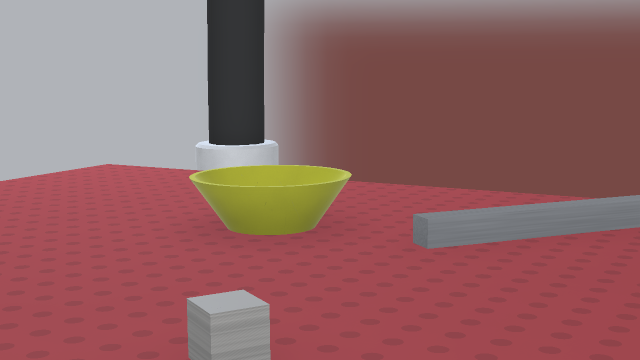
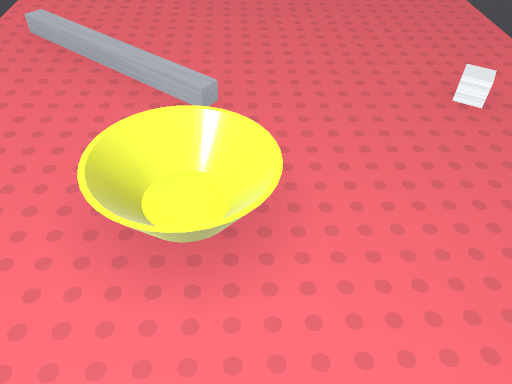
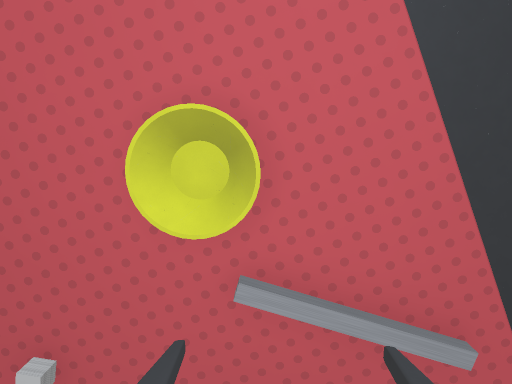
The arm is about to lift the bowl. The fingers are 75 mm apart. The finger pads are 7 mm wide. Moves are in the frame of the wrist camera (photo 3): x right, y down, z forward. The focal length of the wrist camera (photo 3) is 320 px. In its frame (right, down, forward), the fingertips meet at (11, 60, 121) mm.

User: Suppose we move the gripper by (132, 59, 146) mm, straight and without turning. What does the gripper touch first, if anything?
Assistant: Nothing

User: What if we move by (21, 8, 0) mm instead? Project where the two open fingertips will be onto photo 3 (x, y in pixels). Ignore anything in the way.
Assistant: (241, 368) and (440, 374)

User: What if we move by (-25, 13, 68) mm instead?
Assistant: (168, 313) and (294, 317)

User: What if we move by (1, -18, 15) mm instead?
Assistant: (196, 287) and (372, 292)

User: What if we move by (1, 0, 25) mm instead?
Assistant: (198, 320) and (363, 325)
